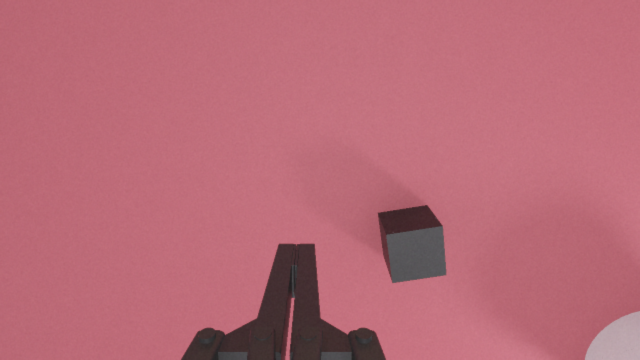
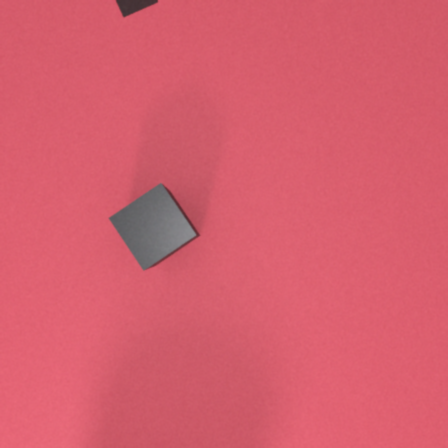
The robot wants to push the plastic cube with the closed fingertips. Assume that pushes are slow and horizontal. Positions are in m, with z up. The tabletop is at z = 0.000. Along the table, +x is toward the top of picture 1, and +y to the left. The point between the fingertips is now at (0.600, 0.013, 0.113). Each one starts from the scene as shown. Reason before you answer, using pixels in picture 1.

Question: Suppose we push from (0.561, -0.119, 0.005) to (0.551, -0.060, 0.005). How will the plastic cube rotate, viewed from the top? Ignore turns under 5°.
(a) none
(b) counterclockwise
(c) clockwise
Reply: Center of mass: (410, 242)
Path: (487, 230) to (404, 243)
Looking along the push, its line passes 0.007 m left of the center of mass.
Pushing on the left turns it clockwise.
Answer: c

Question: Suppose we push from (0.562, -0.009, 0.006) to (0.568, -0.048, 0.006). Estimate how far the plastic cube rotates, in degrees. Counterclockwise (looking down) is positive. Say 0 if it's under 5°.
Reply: Center of mass: (410, 242)
Path: (336, 229) to (390, 221)
Looking along the push, its line passes 0.012 m left of the center of mass.
Pushing on the left turns it clockwise.
Answer: -26
